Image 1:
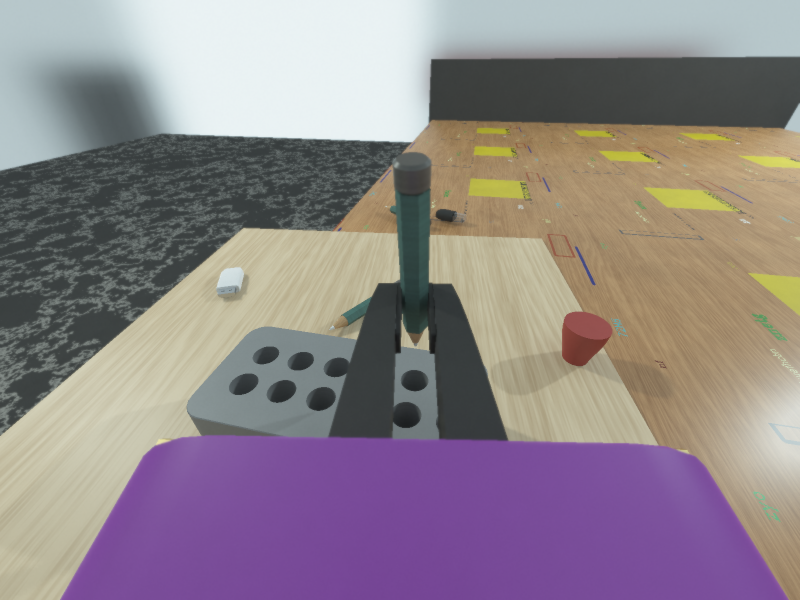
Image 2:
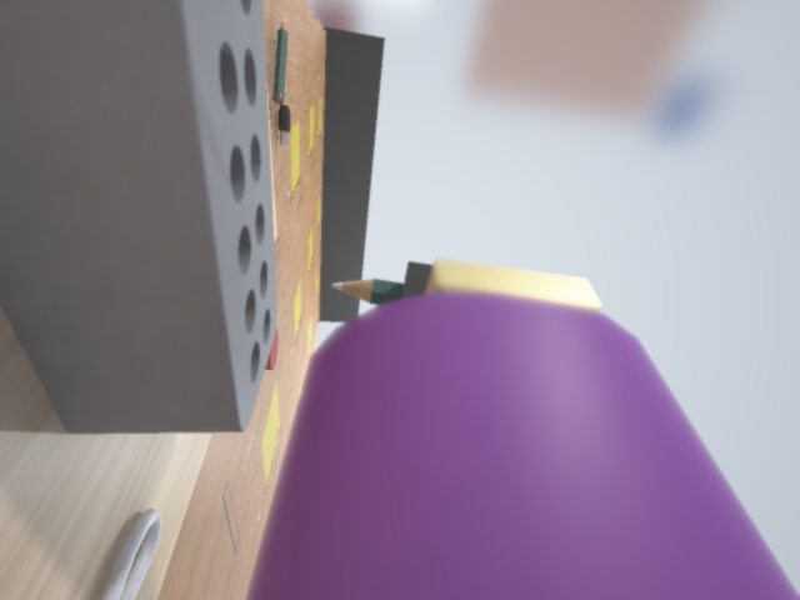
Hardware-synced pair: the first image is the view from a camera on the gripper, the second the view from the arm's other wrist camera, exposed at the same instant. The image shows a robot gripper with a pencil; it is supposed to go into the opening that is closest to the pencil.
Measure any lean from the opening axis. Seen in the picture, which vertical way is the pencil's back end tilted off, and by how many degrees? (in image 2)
Down, 5°

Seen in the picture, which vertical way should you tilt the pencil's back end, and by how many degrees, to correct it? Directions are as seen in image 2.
Up, 5°

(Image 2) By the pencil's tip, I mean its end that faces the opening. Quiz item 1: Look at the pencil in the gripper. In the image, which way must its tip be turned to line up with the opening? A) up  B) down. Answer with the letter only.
B

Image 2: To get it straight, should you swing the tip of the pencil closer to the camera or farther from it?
closer

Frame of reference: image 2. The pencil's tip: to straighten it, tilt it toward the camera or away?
Toward, by 9°.

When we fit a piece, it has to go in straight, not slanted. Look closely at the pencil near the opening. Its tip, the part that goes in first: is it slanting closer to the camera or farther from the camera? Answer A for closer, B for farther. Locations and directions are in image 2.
B
